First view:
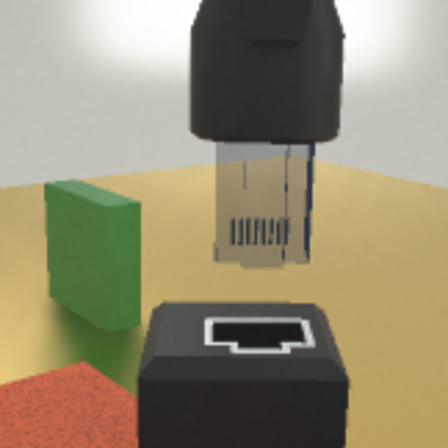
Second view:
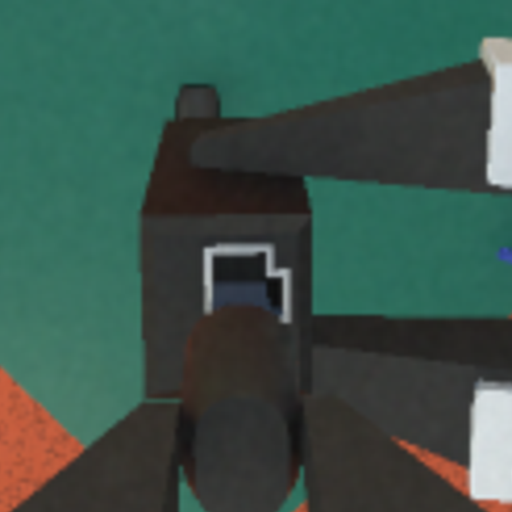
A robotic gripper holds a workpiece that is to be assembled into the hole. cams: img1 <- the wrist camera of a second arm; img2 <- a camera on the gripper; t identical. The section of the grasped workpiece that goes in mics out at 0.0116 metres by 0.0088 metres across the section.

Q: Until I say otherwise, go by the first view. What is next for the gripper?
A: It's lined up and straight, so guide it straight in.
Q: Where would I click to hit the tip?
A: [260, 255]
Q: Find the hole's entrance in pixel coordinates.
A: [258, 332]
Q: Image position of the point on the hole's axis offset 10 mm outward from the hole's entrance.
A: [260, 258]
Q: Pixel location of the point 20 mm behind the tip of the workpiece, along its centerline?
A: [265, 94]
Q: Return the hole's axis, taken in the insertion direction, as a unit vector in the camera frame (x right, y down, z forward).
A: [-0.02, 0.95, 0.31]
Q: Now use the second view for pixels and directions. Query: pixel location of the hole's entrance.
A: [239, 297]
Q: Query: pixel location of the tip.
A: [239, 327]
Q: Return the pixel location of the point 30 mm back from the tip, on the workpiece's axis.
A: [241, 446]
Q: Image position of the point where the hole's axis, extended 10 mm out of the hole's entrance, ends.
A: [239, 326]
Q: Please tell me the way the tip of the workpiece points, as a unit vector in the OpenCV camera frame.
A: [-0.03, -0.18, 0.98]
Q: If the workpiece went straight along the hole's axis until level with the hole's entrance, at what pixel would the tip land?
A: [239, 297]
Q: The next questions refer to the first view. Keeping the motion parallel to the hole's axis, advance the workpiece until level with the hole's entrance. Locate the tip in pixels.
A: [258, 332]
